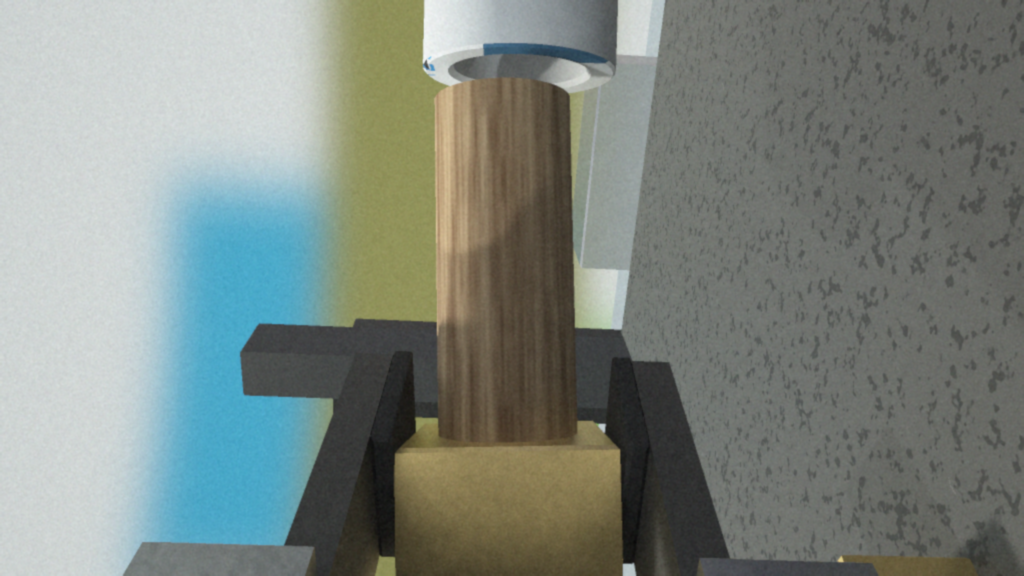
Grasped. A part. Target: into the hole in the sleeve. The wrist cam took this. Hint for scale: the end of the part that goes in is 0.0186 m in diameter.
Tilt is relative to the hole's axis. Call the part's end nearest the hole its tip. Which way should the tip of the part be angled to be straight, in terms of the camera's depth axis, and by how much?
Toward the camera, 5°
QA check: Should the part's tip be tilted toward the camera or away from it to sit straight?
The tip should be tilted 5° toward the camera.
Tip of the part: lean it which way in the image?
Right
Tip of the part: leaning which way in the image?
Left
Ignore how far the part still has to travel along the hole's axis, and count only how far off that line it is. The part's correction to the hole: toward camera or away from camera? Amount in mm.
Away from camera, 6.1 mm.
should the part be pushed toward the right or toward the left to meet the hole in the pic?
toward the right
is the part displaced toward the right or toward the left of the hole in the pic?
toward the left
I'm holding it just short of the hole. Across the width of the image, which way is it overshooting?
To the left.
